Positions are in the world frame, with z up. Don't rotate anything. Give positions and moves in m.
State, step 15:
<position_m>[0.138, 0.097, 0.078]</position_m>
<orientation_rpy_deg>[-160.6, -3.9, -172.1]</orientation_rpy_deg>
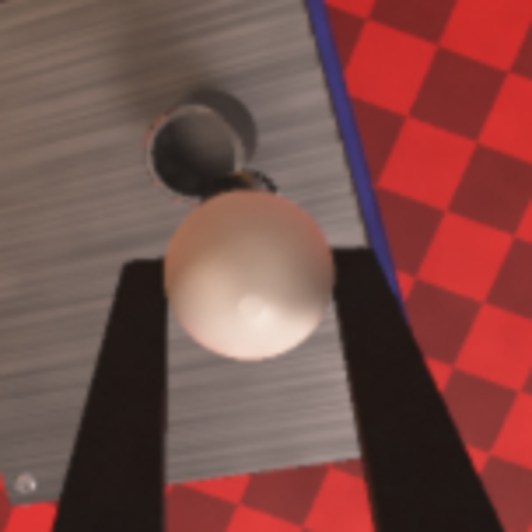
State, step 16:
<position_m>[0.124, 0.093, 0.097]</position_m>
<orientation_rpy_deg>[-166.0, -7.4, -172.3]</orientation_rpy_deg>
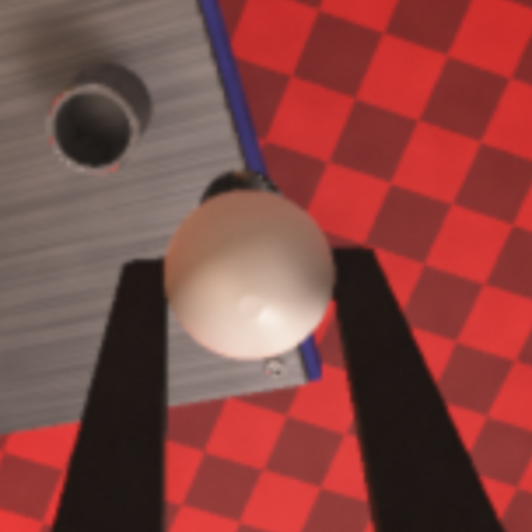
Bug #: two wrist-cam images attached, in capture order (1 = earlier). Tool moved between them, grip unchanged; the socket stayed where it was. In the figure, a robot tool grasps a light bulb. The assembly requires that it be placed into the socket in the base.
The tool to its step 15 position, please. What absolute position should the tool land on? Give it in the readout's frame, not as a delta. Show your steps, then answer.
Now at [0.124, 0.093, 0.097]
Move by [0.014, 0.004, -0.019]
x: 0.124 + 0.014 = 0.138
y: 0.093 + 0.004 = 0.097
z: 0.097 - 0.019 = 0.078
So: [0.138, 0.097, 0.078]
